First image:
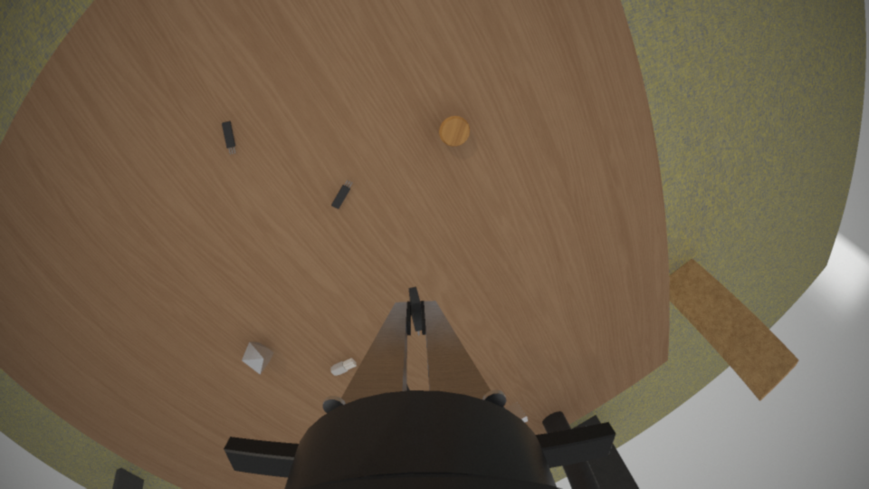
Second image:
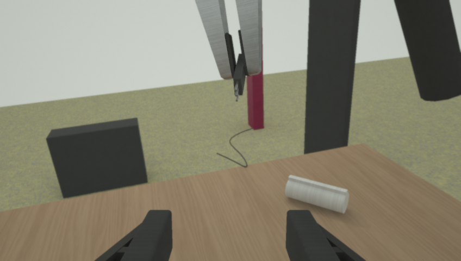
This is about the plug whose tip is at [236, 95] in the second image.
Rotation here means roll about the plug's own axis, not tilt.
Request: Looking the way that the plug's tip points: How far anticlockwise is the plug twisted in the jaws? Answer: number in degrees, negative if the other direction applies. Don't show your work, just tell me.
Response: 11
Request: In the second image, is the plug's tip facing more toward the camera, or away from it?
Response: Toward
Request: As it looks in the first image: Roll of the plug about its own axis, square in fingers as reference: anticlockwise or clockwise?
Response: Anticlockwise
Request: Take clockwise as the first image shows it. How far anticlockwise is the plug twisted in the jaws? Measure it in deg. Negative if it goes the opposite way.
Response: 11
